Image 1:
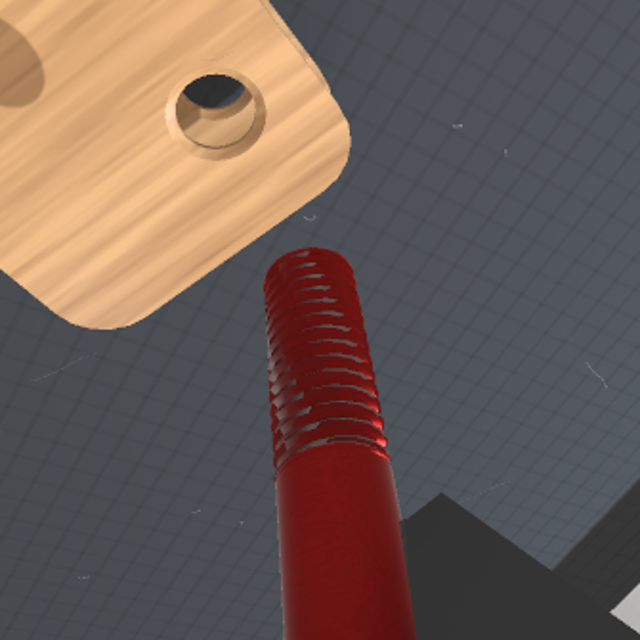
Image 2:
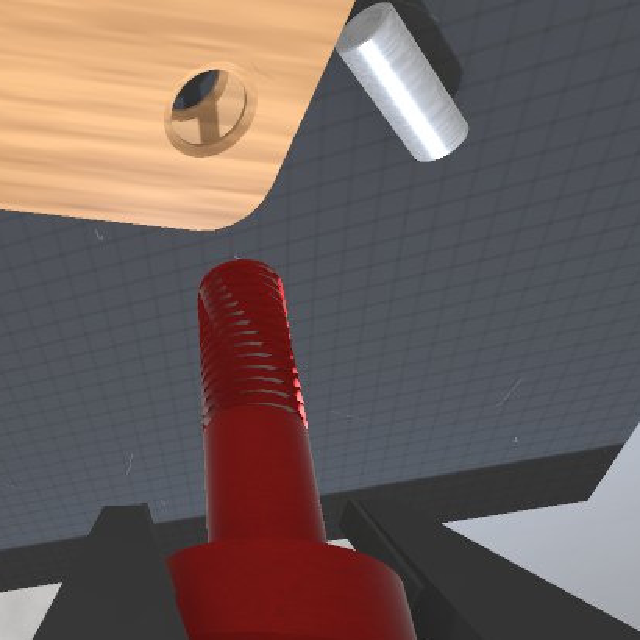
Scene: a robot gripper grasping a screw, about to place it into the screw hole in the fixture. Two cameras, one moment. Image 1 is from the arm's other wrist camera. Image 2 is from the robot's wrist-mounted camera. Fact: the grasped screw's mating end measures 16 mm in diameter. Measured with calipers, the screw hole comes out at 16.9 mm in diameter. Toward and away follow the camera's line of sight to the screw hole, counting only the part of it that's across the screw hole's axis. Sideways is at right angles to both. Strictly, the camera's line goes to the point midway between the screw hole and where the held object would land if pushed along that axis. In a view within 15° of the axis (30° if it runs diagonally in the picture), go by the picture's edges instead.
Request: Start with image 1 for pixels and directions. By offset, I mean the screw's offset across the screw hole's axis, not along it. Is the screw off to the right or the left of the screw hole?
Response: It's off to the right.
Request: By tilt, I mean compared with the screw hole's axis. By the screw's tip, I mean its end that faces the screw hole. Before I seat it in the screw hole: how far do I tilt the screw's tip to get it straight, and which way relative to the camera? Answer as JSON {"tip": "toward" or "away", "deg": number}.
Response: {"tip": "away", "deg": 11}
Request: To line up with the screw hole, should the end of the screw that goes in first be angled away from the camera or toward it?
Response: away
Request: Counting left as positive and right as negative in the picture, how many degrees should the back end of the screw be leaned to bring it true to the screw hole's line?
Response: -5°
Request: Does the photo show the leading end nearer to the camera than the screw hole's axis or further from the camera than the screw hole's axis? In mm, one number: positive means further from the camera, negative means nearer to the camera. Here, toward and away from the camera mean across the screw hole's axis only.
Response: 16.3
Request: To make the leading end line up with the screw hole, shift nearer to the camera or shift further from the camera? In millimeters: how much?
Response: Nearer, 16.3 mm
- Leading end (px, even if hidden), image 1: [309, 278]
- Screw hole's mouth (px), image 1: [216, 115]
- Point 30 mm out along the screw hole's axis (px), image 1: [222, 179]
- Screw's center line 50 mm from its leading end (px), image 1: [348, 593]
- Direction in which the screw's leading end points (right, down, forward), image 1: [-0.11, -0.62, 0.77]
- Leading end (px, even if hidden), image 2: [238, 288]
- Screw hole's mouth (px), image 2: [210, 112]
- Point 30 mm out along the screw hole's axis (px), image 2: [249, 169]
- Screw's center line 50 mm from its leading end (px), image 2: [262, 516]
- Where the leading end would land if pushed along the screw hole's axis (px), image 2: [192, 194]
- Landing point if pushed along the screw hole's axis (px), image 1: [281, 173]
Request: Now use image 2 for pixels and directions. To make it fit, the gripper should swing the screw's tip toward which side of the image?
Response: Left
